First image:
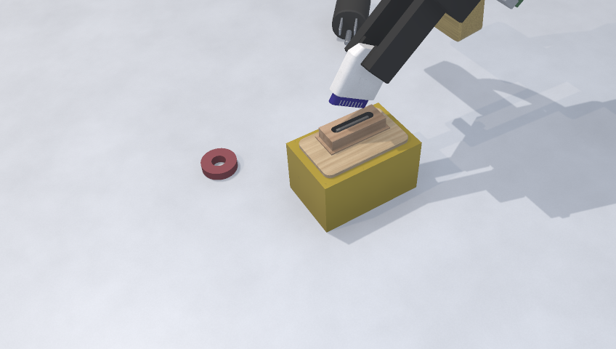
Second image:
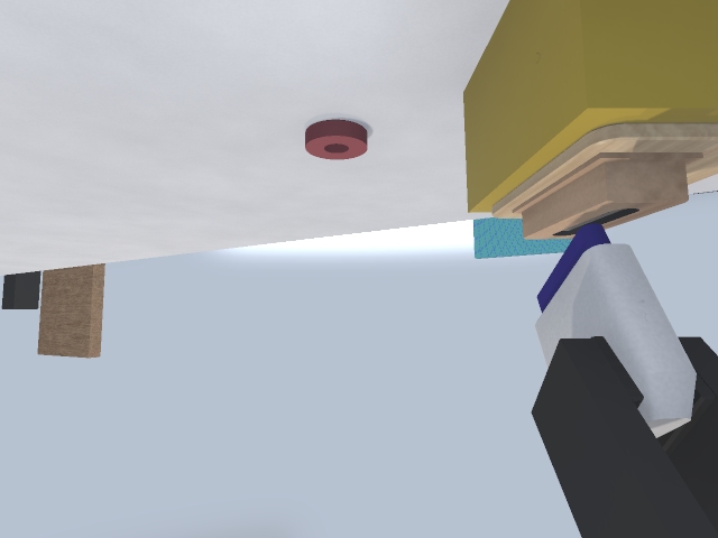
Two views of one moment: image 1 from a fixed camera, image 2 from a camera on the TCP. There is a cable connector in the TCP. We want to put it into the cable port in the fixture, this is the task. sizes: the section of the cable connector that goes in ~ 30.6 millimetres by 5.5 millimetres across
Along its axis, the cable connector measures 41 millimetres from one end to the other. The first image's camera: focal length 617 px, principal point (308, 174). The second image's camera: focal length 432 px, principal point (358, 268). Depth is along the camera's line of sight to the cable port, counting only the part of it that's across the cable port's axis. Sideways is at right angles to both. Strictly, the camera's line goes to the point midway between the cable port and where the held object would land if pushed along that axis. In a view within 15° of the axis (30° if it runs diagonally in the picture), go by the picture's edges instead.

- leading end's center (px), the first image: (346, 104)
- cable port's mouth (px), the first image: (352, 122)
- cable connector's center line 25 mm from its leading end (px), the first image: (364, 70)
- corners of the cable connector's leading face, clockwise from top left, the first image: (327, 100), (361, 104), (365, 108), (332, 105)
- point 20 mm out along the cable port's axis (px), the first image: (352, 97)
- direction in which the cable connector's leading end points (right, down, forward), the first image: [-0.40, 0.79, 0.46]
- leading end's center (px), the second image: (566, 265)
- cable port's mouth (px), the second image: (590, 224)
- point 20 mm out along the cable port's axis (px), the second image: (595, 306)
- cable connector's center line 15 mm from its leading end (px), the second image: (587, 320)
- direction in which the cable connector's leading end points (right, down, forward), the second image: [-0.02, -0.80, 0.60]
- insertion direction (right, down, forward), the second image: [-0.01, -0.99, 0.11]
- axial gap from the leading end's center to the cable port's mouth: 10.1 mm
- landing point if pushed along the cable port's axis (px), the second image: (563, 224)
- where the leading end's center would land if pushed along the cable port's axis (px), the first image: (346, 116)
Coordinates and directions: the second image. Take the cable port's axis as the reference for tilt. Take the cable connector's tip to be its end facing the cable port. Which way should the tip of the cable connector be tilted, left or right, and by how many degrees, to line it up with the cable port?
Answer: Right, 14 degrees
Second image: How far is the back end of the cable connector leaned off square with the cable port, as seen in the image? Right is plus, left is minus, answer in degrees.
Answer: 14°
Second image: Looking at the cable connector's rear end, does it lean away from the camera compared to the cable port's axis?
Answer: no
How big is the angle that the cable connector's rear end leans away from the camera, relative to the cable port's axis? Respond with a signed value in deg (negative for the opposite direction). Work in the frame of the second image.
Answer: -27
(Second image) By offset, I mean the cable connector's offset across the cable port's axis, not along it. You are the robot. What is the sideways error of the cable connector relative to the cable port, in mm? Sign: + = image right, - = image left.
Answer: -5.7 mm
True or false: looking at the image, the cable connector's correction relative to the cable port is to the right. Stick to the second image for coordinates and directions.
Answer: True
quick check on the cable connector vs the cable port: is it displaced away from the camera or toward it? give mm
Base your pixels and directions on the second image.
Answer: toward the camera, 3.0 mm
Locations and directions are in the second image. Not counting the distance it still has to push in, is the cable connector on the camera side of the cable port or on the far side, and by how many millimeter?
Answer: On the camera side, 3.0 mm.
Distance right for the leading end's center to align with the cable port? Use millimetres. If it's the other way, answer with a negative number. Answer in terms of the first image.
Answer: 3.7
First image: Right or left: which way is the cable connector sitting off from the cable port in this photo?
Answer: left
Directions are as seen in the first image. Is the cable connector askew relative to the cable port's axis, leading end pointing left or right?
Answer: left
